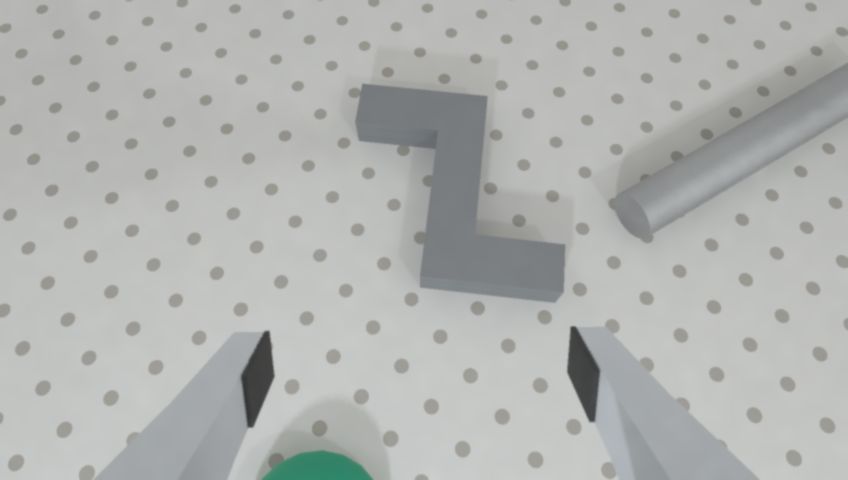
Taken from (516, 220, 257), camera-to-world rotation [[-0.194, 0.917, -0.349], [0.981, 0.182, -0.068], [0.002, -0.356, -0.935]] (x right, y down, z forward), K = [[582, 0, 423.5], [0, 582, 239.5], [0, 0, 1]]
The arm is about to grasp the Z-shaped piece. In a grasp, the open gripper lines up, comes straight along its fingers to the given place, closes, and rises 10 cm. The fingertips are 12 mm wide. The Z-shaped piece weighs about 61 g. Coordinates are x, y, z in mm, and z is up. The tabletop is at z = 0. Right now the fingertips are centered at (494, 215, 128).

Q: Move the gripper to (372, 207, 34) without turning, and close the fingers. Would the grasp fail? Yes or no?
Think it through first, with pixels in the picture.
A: Open fingertips: (385, 117) and (530, 116)
Their height above the table: 34 mm
Way in: clear.
Between the pads: nothing. They close 16 mm short of it.
Answer: Yes

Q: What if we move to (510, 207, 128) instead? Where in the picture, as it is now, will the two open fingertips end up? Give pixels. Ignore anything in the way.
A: (215, 421) and (523, 417)

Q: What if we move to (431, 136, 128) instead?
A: (55, 62) and (299, 59)

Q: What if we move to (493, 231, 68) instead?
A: (368, 391) and (573, 388)
